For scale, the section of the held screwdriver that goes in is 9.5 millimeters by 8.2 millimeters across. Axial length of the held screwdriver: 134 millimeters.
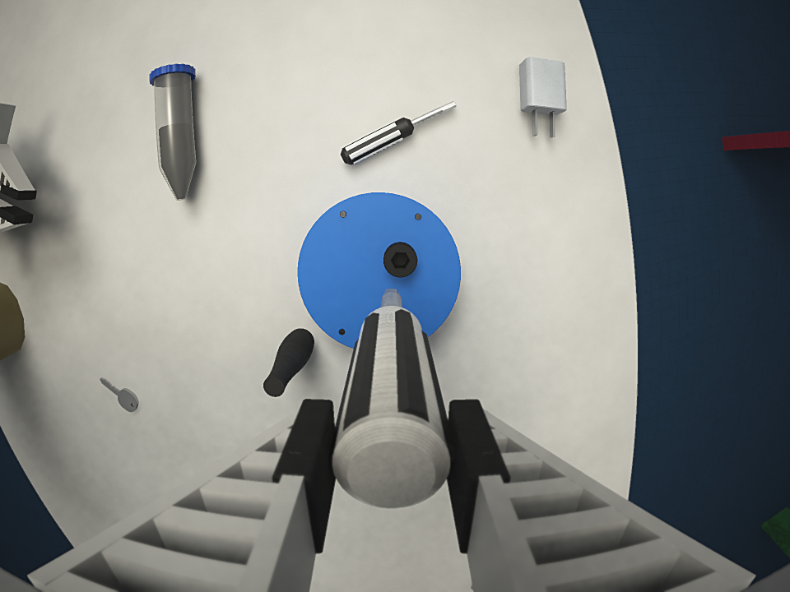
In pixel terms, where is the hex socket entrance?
[400, 260]
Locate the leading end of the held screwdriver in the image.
[391, 296]
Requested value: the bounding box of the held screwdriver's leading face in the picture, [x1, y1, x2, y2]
[383, 289, 399, 303]
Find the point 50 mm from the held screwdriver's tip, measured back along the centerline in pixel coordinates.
[391, 329]
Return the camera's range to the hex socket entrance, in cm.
23.8 cm
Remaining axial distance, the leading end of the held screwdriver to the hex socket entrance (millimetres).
Unclear when looking along the axis: about 27 to 52 mm. A side view would help.
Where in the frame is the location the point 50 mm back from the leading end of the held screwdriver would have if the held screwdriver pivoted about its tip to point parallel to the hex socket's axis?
[391, 329]
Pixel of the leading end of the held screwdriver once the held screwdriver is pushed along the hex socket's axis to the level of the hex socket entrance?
[391, 279]
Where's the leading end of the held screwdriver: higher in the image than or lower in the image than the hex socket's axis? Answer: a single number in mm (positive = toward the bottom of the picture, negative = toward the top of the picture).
10.8
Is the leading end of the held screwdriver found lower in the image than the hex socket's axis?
yes
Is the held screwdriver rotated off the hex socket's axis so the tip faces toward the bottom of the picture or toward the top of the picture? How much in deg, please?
0°
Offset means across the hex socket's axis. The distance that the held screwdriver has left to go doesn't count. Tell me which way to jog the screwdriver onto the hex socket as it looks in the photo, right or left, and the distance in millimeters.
Right, 5.3 millimeters
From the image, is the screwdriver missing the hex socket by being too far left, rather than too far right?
Yes
